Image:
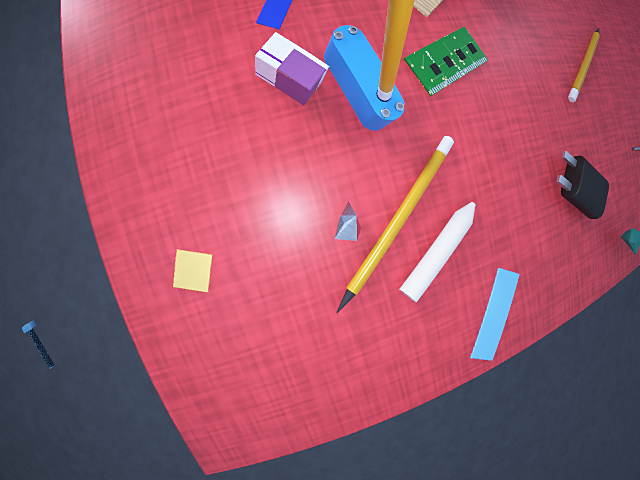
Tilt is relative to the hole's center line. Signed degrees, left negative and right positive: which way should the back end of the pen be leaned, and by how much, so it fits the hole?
+17°
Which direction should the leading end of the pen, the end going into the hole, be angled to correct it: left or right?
left
